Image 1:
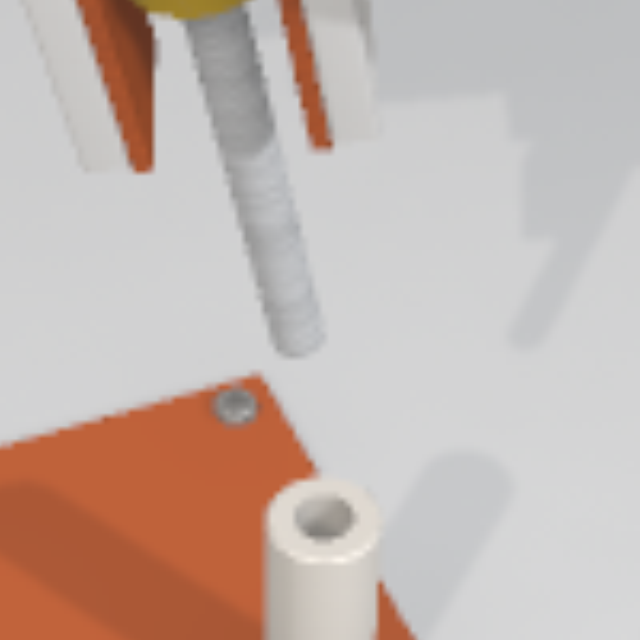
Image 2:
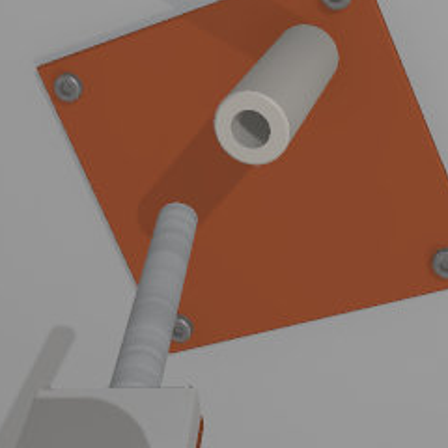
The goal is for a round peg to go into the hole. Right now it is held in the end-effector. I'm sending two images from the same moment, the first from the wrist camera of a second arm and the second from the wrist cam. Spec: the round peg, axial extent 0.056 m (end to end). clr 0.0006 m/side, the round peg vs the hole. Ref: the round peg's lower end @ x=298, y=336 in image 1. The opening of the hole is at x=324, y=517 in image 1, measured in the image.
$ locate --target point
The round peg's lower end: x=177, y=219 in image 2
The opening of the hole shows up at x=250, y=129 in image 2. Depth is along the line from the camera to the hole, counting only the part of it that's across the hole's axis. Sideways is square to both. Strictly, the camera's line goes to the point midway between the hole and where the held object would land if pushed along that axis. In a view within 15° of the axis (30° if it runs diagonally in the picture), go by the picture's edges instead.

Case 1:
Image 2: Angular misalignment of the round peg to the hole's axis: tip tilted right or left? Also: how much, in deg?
15.1° left
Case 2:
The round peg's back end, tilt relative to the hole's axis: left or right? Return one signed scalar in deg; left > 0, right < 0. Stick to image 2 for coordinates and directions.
-15.1
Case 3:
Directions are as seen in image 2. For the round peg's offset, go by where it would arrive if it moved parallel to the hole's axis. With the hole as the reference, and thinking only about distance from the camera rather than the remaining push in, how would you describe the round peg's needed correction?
Closer to the camera
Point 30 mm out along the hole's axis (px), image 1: x=330, y=289
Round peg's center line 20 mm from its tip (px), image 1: x=263, y=202
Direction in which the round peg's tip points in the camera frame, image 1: [0.16, 0.59, 0.79]
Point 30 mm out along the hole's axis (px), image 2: x=170, y=234
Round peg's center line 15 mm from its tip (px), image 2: x=155, y=306
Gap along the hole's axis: 22.0 mm
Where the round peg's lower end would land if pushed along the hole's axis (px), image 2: x=234, y=145
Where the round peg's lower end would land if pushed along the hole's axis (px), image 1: x=296, y=498
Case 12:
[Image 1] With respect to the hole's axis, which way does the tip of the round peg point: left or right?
Right
